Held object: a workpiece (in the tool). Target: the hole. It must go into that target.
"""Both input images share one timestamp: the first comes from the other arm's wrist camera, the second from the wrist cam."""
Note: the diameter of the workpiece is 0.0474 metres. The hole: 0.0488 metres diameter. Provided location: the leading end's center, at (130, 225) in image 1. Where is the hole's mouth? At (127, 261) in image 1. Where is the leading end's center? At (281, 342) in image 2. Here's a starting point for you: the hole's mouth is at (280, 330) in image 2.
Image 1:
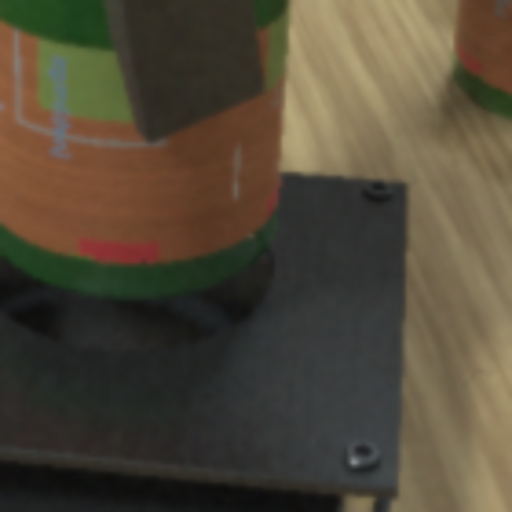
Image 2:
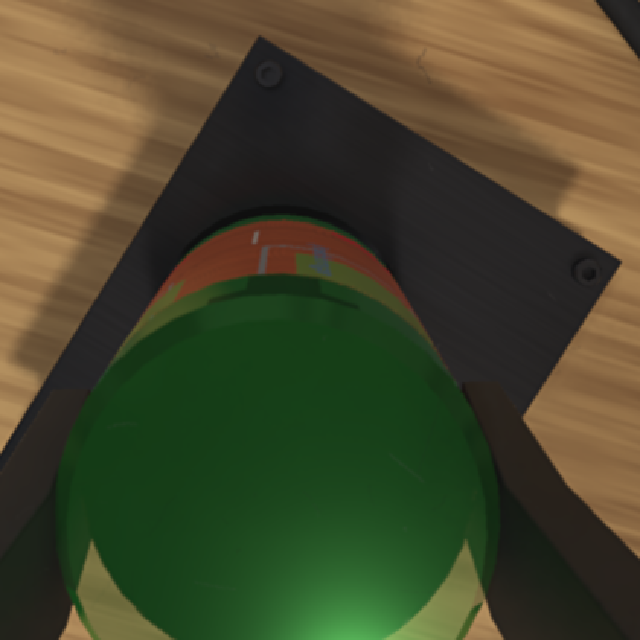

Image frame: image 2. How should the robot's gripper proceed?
It's lined up and straight, so slide it straight in.
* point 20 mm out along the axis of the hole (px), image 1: (127, 158)
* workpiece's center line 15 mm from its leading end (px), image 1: (131, 145)
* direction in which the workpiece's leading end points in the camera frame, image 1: [0.01, 0.81, 0.59]
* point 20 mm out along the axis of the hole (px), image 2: (281, 375)
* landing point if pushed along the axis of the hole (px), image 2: (280, 328)
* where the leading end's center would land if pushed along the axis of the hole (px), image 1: (130, 261)
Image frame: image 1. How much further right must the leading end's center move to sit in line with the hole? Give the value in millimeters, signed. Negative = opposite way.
0
